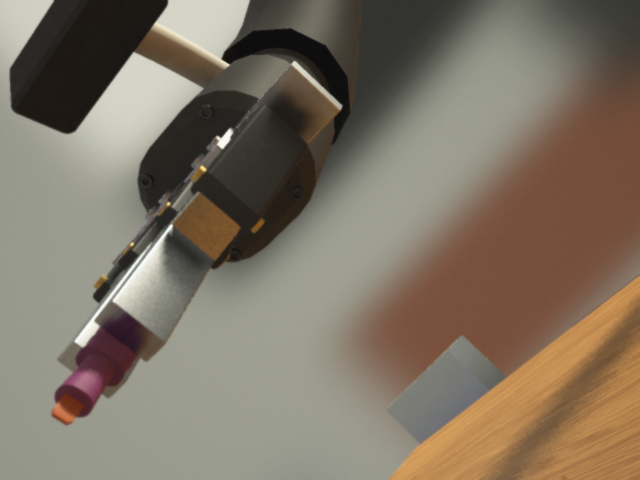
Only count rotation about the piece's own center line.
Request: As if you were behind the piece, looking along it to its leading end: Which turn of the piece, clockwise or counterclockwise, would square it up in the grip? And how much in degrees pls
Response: Counterclockwise, 8°
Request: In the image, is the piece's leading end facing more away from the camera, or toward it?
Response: Toward
